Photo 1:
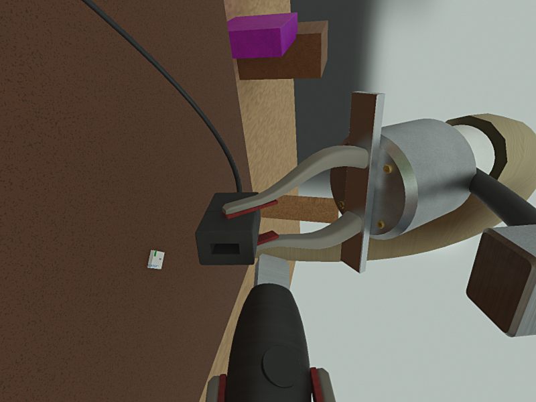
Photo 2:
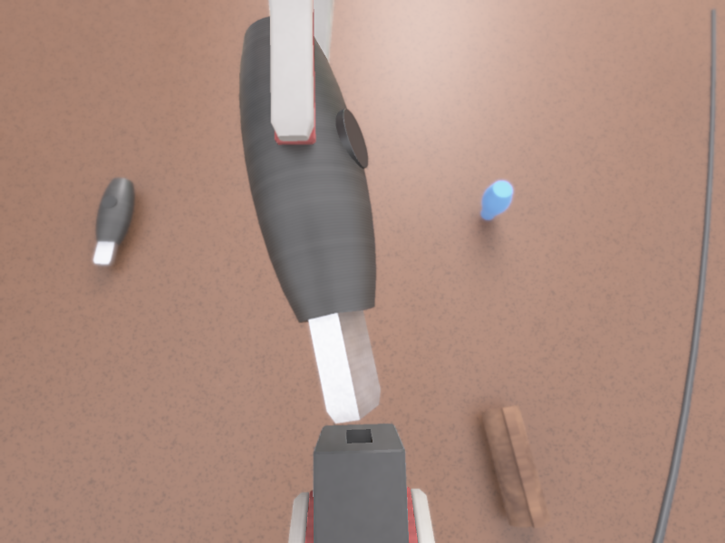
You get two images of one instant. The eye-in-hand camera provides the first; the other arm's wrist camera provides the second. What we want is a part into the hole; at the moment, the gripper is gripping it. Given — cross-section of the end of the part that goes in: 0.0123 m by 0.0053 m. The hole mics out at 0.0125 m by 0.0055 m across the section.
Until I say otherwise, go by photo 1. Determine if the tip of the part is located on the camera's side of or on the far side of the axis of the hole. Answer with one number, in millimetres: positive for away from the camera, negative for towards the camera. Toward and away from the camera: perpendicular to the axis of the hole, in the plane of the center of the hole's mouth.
-4.5
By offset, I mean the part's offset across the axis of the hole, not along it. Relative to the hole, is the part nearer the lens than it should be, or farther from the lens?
Nearer
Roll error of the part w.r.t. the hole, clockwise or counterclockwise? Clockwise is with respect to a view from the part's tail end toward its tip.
clockwise
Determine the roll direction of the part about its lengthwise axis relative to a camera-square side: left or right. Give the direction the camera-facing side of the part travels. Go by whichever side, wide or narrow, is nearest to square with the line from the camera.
right
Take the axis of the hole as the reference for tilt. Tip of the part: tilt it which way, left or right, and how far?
3° to the right
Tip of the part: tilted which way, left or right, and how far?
3° to the left
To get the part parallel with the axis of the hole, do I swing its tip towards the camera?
no
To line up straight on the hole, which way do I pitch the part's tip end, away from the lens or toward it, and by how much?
Away from the lens, 10°
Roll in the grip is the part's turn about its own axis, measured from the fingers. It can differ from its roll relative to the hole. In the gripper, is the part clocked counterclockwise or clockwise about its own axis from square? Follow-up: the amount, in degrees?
20° clockwise
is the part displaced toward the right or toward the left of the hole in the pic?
toward the right
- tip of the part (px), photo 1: [272, 260]
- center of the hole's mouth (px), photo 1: [225, 249]
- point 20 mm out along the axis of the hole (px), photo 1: [215, 279]
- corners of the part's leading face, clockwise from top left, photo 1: [262, 253], [285, 259], [281, 266], [258, 260]
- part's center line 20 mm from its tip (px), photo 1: [271, 302]
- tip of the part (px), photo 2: [358, 413]
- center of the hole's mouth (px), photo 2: [358, 435]
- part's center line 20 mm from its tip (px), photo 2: [334, 299]
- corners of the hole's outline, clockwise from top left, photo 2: [346, 429], [370, 429], [372, 442], [345, 443]
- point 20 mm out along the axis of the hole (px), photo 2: [356, 342]
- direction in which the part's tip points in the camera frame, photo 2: [0.21, 0.97, -0.13]
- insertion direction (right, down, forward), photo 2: [0.03, 0.99, -0.15]
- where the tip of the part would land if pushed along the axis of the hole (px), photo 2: [359, 464]
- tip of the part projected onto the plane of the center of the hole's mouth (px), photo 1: [272, 248]
